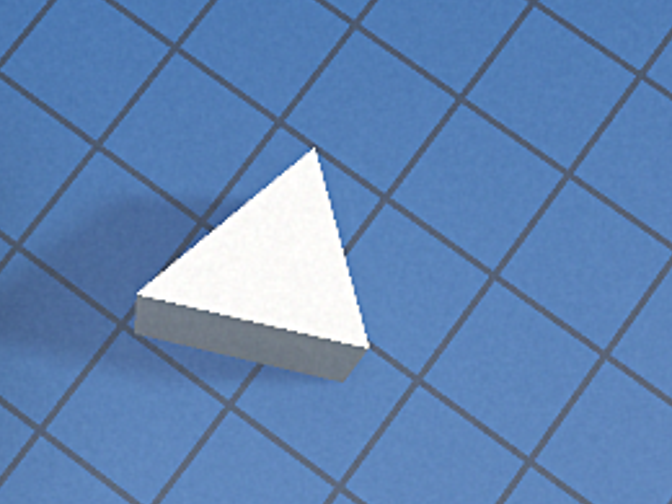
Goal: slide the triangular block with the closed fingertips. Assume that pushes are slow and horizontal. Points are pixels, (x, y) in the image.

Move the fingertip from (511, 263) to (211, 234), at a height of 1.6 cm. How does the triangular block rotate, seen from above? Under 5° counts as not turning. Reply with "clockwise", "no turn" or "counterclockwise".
counterclockwise

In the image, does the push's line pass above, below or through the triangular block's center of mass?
Above it

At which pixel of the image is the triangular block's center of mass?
(264, 284)

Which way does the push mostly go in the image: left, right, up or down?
left
